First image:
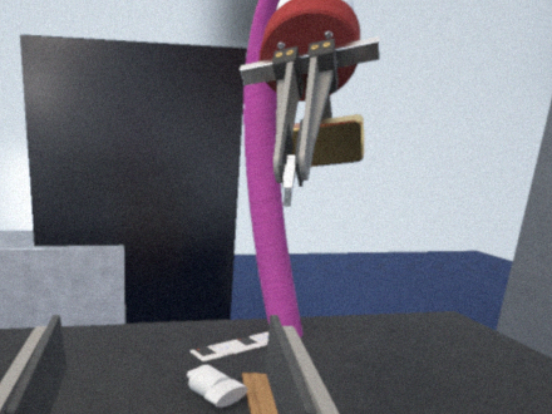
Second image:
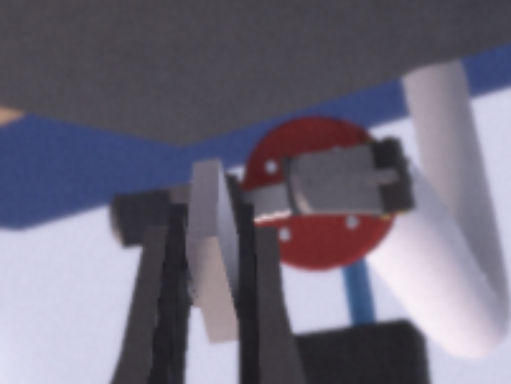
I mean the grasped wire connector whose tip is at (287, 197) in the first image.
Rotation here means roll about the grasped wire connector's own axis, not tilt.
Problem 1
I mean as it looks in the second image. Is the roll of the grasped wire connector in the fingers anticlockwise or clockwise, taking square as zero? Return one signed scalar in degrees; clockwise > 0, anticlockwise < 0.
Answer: -11

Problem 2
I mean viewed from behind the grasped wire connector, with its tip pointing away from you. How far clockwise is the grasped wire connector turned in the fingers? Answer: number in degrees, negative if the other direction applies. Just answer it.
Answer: -11

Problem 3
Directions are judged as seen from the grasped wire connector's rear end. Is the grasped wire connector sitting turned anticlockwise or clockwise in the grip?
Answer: anticlockwise

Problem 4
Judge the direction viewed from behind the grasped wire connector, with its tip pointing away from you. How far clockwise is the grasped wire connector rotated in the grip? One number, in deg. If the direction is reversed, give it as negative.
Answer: -11
